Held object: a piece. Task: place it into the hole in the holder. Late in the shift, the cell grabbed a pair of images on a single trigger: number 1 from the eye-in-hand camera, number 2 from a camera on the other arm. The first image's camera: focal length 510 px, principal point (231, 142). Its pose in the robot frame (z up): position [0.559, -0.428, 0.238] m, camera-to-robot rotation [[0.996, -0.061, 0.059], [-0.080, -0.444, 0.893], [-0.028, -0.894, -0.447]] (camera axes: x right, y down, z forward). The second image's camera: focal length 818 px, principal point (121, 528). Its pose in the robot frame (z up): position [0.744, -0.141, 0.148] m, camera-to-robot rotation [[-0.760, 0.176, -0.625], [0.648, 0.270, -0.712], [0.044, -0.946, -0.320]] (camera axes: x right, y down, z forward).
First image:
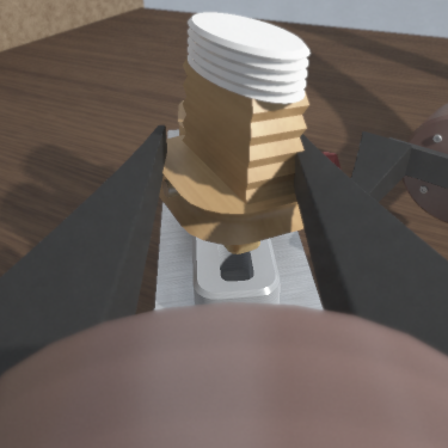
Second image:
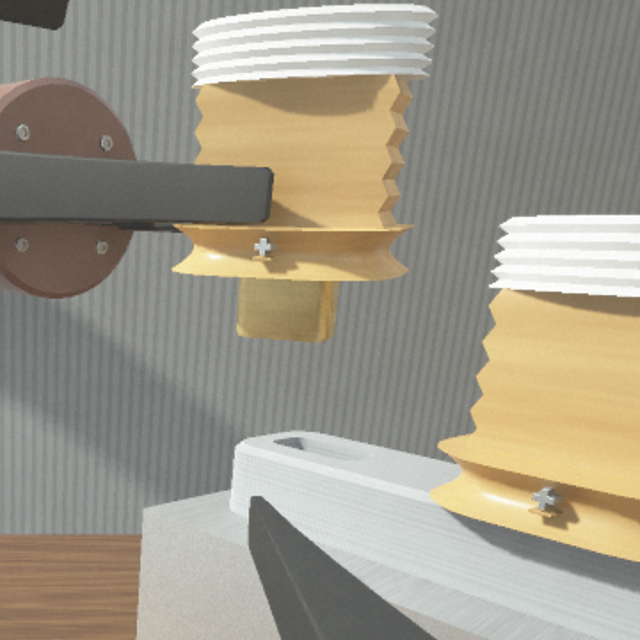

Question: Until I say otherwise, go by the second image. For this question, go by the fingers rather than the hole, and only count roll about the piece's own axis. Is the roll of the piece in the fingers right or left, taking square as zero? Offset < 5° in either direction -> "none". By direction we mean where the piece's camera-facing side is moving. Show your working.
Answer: Across its tip, its midline runs from (242, 332) to (328, 339)
Square in the fingers, that would run from (252, 330) to (319, 342)
So it's rolled about 27° right
=> right

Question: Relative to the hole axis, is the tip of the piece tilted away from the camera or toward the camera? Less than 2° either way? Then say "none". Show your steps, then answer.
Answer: If it were straight, the piece would be seen about 85° from end-on
It's seen about 81° from end-on
Its rear end leans 85 - 81 = 4° toward the camera, so its tip points away from the camera
=> away

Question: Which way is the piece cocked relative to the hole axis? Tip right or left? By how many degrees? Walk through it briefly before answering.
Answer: Tip at (284, 336)
50 mm back along its center line: (300, 126)
If it were straight, that would be at (306, 127)
The difference has a component of 5.4 px left
At about 4.19 px/mm, that's 5.4 / 4.19 = 1.3 mm
Its rear end leans asin(1.3 / 50) = 1° that way, so its tip points right
=> right, 1°

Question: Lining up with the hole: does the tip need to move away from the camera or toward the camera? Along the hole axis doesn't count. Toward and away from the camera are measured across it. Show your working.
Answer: The second image: tip at (284, 336), hole at (322, 448)
The first image: tip at (231, 233), hole at (235, 259)
Let g be the gap along the axis, d the offset away from the second image's camera, and s the offset to the right in the second image
s ≈ -12.8 mm
In the second image it looks 28.4 mm out along the axis: 0.98 g + 0.21 d + 0.01 s = 28.4
In the first image it looks -1.2 mm across the axis (right is positive): -0.76 d - 0.65 s = -1.2
Solving: g = 26.4 mm, d = 12.5 mm
=> toward

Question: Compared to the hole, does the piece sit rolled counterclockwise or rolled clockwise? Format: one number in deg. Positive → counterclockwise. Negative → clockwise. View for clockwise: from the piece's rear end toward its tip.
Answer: 23

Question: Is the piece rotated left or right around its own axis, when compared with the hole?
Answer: right

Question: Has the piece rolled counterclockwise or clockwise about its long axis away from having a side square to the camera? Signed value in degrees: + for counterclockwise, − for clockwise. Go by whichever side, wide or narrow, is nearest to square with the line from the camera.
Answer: -15

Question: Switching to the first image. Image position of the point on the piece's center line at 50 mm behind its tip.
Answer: (239, 100)

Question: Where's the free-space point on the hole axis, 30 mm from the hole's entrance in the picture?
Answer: (233, 197)

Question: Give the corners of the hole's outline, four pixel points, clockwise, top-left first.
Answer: (217, 241), (248, 239), (255, 279), (221, 282)

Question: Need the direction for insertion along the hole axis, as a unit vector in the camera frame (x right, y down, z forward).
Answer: [0.03, 0.89, 0.45]

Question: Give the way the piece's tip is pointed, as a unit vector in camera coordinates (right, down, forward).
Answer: [-0.05, 0.91, 0.42]

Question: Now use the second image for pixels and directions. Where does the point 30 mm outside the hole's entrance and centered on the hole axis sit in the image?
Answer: (337, 329)

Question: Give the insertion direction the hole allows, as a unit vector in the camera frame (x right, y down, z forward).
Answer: [-0.04, 0.95, 0.32]

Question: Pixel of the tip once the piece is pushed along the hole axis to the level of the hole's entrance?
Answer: (274, 434)

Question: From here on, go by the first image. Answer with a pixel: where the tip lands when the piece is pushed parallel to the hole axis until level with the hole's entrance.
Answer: (233, 290)
